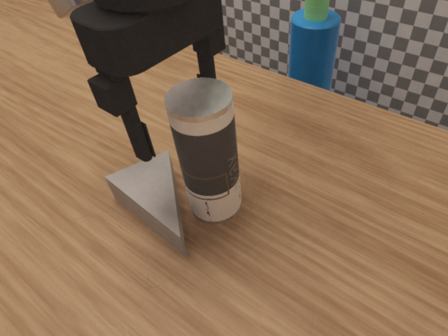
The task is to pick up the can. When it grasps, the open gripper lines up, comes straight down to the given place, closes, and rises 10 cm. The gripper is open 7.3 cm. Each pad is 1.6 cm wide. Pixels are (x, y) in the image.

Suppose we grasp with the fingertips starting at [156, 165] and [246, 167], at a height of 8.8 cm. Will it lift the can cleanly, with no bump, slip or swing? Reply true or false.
false
